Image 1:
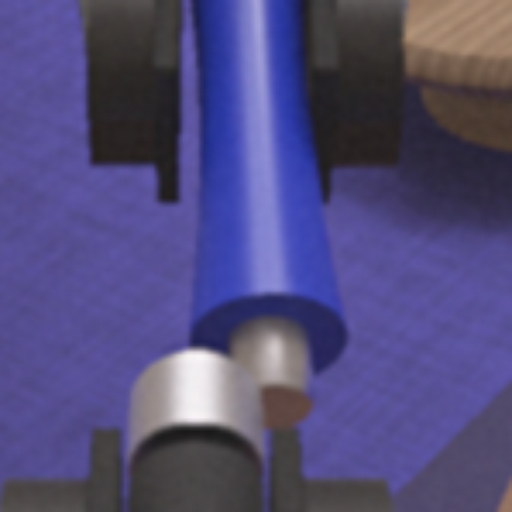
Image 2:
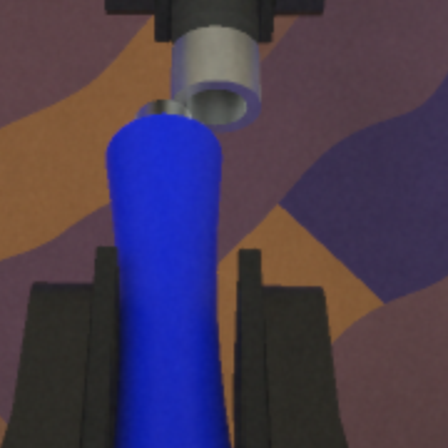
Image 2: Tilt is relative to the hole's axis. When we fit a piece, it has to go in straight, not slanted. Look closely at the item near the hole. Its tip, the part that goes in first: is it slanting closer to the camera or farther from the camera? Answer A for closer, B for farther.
B
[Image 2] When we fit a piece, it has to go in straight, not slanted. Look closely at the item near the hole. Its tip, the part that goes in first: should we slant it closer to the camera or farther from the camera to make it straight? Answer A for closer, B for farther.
A
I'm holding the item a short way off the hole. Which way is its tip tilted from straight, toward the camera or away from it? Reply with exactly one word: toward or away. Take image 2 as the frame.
away
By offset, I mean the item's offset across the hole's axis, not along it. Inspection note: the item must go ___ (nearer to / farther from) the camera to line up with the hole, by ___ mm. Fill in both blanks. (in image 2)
Nearer to, 1.1 mm
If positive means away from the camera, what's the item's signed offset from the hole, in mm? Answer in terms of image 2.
+1.1 mm
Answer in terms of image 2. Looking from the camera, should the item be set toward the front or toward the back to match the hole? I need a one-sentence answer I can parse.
It should be set toward the front.
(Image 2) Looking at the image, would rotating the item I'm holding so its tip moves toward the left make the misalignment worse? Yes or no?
Yes
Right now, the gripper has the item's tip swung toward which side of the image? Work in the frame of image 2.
Left
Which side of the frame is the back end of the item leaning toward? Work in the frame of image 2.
Right
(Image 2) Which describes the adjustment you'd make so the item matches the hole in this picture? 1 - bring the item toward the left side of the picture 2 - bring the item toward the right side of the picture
2
